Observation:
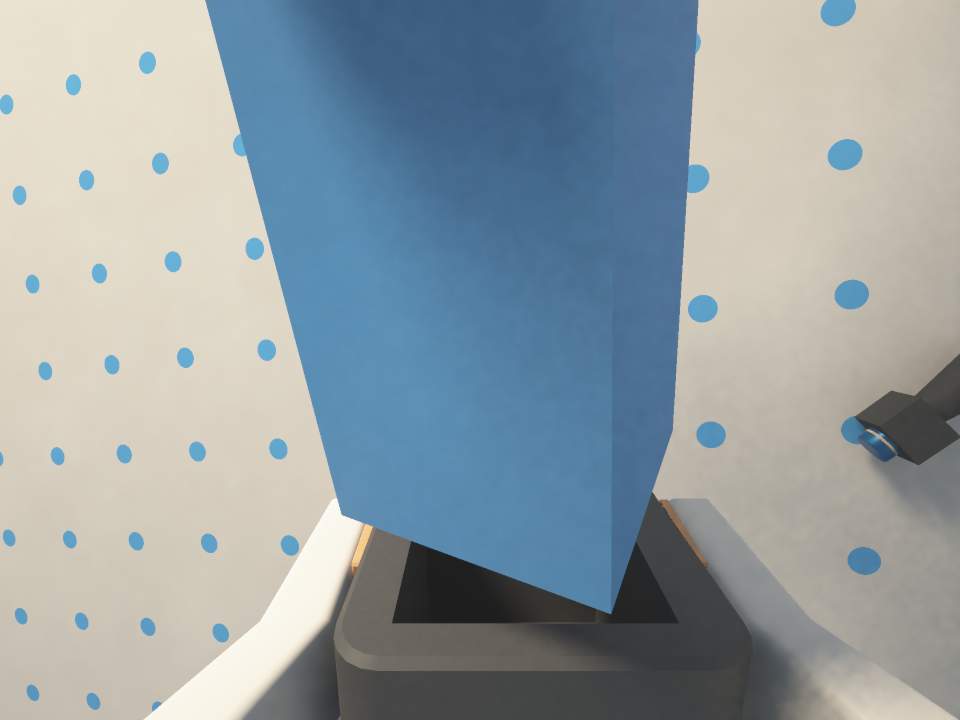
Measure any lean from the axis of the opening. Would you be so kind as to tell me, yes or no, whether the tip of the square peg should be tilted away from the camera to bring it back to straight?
No
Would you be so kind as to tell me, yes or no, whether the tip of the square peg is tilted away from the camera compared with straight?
Yes
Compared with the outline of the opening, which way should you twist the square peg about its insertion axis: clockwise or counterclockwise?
Twist it counterclockwise.
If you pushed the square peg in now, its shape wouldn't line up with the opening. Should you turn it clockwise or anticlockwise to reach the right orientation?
Turn it anticlockwise.
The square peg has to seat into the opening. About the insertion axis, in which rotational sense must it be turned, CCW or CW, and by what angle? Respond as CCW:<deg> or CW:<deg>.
CCW:30
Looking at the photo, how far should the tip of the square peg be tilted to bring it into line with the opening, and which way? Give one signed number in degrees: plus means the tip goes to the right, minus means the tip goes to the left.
-5°
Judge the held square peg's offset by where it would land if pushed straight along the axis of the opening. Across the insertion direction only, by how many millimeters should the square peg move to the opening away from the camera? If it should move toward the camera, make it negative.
+6 mm
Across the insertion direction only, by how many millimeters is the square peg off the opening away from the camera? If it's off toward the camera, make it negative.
-6 mm
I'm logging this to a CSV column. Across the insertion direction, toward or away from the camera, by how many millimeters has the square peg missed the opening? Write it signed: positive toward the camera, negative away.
6
